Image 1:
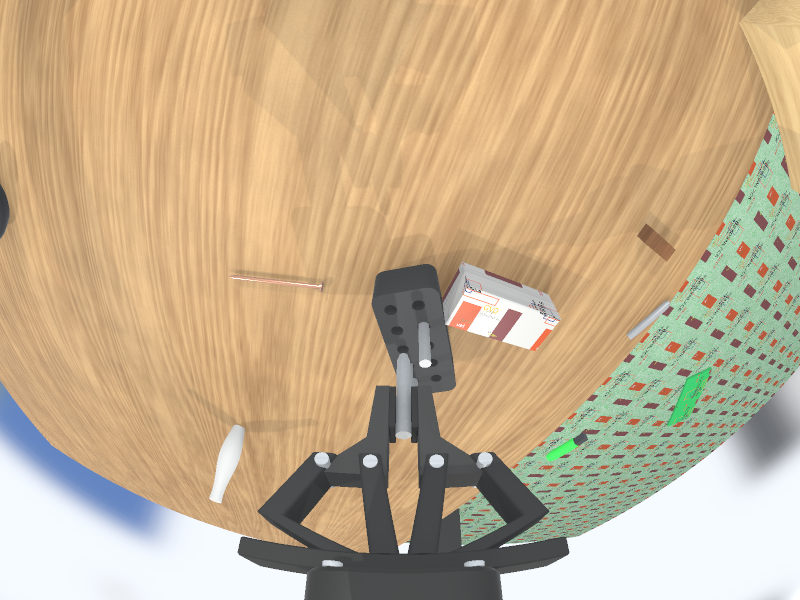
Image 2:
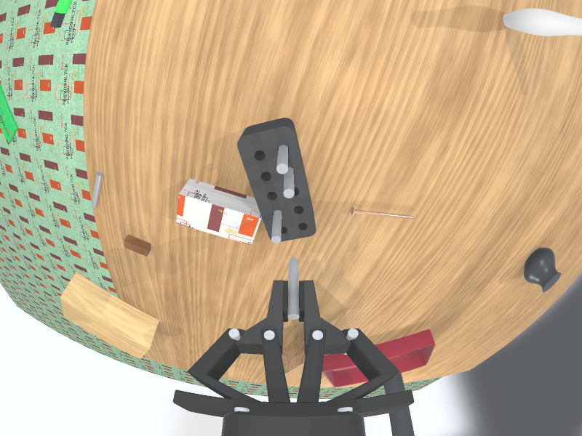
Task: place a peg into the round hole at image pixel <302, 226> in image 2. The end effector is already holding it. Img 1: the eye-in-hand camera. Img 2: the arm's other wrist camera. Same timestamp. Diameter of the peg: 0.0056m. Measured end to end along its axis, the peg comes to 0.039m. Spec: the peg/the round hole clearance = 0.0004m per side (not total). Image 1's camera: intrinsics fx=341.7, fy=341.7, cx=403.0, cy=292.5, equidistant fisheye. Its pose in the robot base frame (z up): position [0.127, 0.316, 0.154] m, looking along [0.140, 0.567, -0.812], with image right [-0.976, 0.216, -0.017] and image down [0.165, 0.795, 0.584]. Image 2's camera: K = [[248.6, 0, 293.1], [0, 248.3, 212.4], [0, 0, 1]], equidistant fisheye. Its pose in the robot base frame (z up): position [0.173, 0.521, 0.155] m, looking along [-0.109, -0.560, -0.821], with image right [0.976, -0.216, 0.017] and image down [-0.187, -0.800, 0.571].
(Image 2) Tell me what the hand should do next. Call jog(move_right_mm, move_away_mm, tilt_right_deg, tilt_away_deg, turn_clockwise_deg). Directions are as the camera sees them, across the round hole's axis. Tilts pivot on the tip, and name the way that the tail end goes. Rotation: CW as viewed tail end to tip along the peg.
jog(6.9, 0.4, 1, 0, 0)
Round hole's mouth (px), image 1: (390,310)
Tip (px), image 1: (403,356)
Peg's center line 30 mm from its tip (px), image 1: (403,414)
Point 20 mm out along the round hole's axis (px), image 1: (388,338)
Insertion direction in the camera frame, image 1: [0.02, -0.58, 0.81]
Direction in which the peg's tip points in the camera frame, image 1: [0.00, -0.58, 0.82]
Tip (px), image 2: (293,259)
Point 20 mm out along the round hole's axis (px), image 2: (304,246)
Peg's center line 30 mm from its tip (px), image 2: (293,301)
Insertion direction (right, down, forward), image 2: [-0.02, -0.57, 0.82]
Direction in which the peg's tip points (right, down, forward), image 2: [0.00, -0.58, 0.82]
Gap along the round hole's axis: 30.9 mm
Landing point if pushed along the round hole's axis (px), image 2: (292,226)
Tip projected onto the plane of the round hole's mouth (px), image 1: (404,310)
